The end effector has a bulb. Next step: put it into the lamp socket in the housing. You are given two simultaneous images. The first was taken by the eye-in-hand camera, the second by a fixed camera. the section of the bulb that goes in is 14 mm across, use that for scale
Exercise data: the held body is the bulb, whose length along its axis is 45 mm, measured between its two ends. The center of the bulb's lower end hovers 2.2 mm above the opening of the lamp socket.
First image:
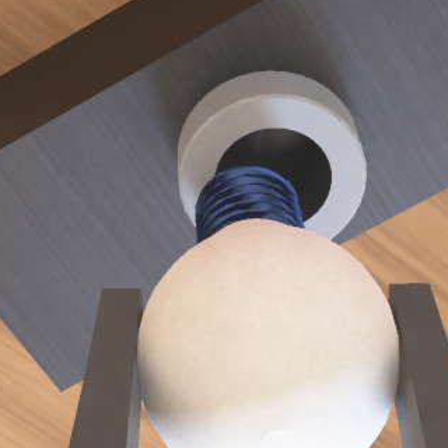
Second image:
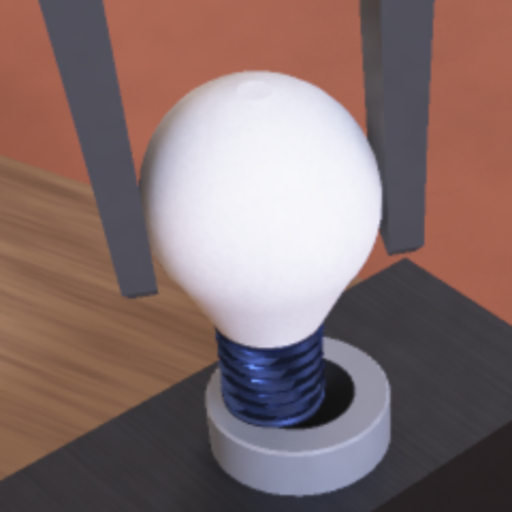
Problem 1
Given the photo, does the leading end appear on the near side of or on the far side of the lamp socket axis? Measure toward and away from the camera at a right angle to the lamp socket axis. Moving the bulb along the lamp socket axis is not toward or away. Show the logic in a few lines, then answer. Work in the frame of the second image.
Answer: The second image: leading end at (273, 395), lamp socket at (297, 391)
The first image: leading end at (246, 208), lamp socket at (273, 180)
Let g be the gap along the axis, d the offset away from the second image's camera, and s the offset to the right in the second image
s ≈ -3.3 mm
In the second image it looks -0.4 mm out along the axis: 0.76 g + 0.65 d + 0.01 s = -0.4
In the first image it looks 3.0 mm out along the axis: 0.49 g - 0.84 d + 0.24 s = 3.0
Solving: g = 2.3 mm, d = -3.2 mm
=> Near side
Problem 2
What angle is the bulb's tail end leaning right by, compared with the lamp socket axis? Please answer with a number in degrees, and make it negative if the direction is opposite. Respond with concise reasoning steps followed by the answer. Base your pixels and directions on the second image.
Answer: Leading end at (273, 395)
30 mm back along its center line: (261, 205)
If it were straight, that would be at (259, 203)
The difference has a component of 2.6 px right
At about 8.46 px/mm, that's 2.6 / 8.46 = 0.3 mm
Its tail end leans asin(0.3 / 30) = 1° that way, so its leading end points left
=> 1
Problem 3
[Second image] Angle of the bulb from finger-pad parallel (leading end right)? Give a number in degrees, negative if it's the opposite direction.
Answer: -3
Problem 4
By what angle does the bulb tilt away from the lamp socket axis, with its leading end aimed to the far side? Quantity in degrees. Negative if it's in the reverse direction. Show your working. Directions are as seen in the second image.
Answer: Leading end at (273, 395)
30 mm back along its center line: (261, 205)
If it were straight, that would be at (259, 203)
The difference has a component of 1.4 px to the near side
At about 4.82 px/mm, that's 1.4 / 4.82 = 0.3 mm
Its tail end leans asin(0.3 / 30) = 1° that way, so its leading end points to the far side
=> 1
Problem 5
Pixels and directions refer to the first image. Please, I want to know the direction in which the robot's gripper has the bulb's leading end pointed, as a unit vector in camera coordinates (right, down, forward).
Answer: [-0.07, -0.42, 0.91]
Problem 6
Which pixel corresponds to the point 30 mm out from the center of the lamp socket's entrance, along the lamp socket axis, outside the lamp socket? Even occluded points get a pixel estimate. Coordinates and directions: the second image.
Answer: (286, 203)
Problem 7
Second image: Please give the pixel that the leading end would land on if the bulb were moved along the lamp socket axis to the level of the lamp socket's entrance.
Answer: (274, 408)
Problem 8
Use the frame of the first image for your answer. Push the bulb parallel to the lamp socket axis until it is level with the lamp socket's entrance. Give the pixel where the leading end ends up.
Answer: (245, 199)
